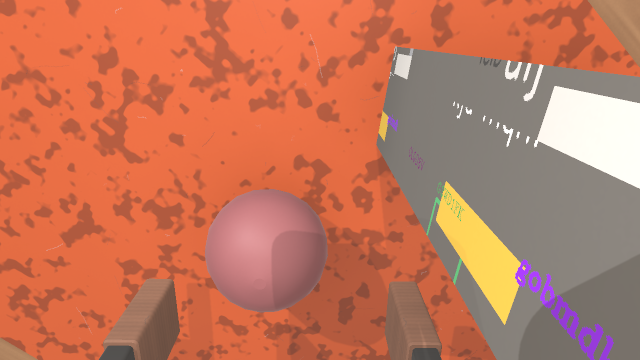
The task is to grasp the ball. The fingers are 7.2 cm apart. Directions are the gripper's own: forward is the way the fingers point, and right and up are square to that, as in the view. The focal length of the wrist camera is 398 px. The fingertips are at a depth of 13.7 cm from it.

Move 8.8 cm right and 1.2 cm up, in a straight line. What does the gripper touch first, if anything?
The ball

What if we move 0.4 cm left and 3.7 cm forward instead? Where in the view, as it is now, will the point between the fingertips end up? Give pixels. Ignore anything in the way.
(279, 252)

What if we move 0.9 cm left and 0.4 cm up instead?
(255, 298)
